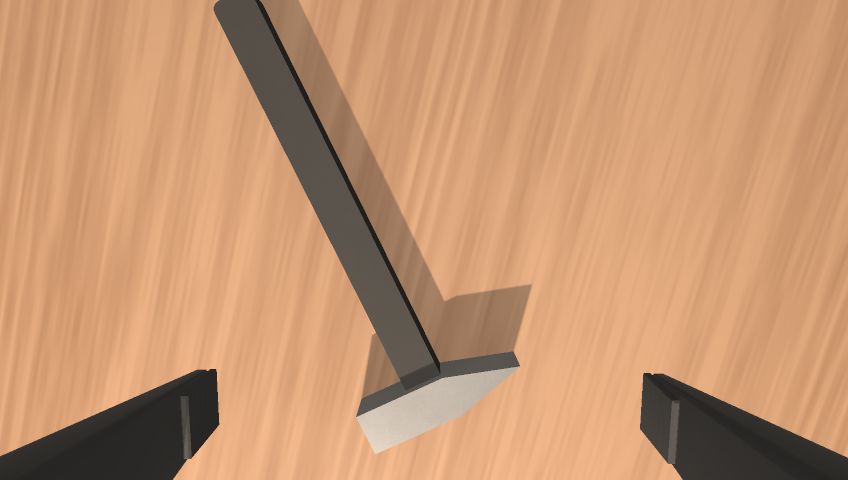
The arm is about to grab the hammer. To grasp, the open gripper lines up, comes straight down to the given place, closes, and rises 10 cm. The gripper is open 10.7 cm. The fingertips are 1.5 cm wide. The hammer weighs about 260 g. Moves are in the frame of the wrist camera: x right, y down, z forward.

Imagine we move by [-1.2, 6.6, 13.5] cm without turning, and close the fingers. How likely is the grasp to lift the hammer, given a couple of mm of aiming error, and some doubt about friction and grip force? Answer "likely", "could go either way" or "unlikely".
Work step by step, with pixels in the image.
Open fingertips: [296, 448] and [508, 450]
Their height above the table: 1.3 cm
Way in: clear.
The fingers overlap it by 0.8 cm from their tips.
They meet a corner or a slope.
That's too steep for friction to hold.
Answer: unlikely
